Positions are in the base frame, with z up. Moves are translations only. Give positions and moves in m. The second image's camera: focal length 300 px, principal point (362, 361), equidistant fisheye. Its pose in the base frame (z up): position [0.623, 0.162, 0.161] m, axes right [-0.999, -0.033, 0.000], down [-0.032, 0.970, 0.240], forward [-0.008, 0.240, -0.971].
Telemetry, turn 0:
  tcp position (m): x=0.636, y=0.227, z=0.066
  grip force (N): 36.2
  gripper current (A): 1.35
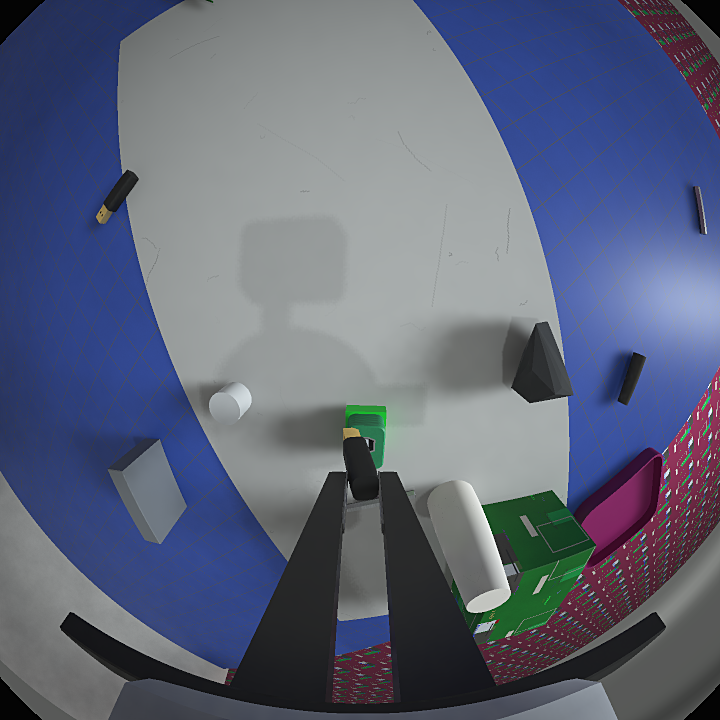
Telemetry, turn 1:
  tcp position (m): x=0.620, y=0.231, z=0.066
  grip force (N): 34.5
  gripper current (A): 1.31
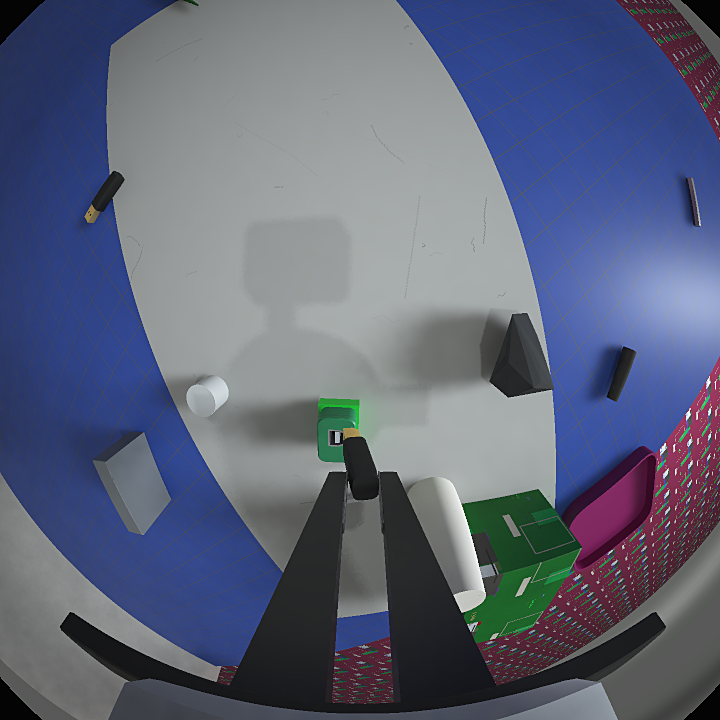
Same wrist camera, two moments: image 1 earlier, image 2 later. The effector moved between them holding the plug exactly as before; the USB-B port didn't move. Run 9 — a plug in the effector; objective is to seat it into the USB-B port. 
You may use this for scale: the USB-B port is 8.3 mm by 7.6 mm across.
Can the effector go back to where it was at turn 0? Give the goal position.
x=0.636, y=0.227, z=0.066
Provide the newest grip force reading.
34.5 N
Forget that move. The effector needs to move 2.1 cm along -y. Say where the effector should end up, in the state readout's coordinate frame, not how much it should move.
x=0.620, y=0.210, z=0.066
